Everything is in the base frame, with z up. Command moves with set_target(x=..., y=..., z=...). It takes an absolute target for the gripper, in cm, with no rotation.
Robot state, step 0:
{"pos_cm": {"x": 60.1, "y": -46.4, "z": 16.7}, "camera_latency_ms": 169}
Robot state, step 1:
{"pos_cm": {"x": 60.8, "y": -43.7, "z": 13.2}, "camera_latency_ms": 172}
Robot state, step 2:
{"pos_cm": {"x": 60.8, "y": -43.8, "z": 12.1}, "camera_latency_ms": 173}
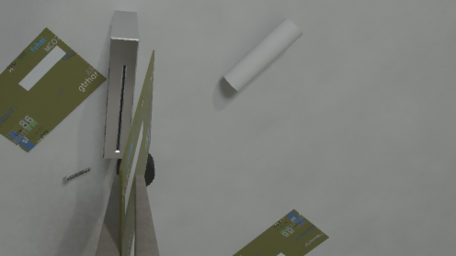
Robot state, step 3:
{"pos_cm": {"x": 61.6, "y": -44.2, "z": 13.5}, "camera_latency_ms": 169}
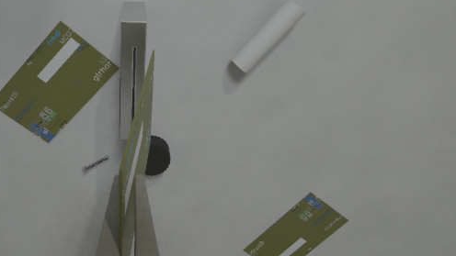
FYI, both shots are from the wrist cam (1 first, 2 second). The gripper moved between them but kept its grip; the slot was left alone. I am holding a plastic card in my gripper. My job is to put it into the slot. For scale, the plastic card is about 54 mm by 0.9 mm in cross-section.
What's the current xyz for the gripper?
{"x": 61.6, "y": -44.2, "z": 13.5}
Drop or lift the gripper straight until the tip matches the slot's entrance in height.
set_target(x=61.6, y=-44.2, z=11.2)
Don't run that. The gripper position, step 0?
{"x": 60.1, "y": -46.4, "z": 16.7}
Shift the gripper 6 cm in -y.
set_target(x=61.6, y=-50.2, z=13.5)
